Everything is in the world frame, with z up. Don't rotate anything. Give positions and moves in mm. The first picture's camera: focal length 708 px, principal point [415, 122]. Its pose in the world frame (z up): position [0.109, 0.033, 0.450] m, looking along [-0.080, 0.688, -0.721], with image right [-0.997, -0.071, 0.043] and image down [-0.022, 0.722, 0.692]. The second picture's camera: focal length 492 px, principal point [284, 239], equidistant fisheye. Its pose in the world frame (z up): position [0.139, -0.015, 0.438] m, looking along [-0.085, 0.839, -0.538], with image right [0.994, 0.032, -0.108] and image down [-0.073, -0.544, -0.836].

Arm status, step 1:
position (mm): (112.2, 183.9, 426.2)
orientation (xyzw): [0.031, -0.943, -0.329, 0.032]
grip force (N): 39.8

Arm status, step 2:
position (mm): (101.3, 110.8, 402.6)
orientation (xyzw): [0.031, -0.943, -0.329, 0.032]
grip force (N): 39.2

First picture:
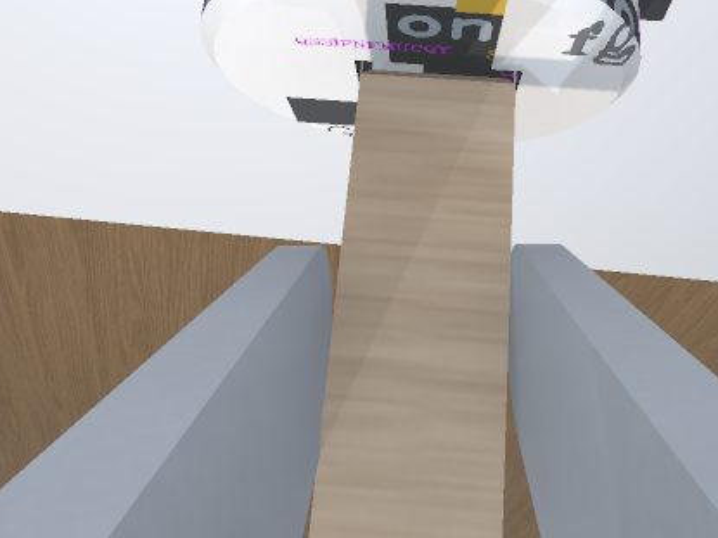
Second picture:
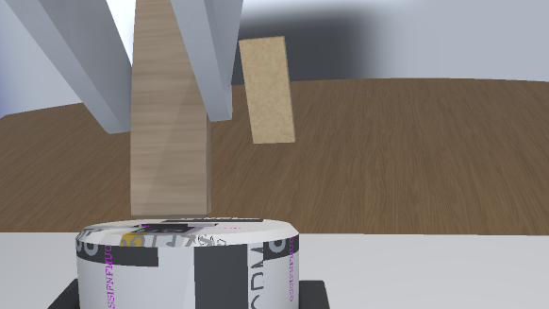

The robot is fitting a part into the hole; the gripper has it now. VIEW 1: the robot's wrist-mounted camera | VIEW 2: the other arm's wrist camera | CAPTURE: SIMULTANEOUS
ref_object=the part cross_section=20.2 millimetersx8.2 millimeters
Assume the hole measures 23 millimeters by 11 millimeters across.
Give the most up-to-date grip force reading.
39.2 N
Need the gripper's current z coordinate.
402.6 mm
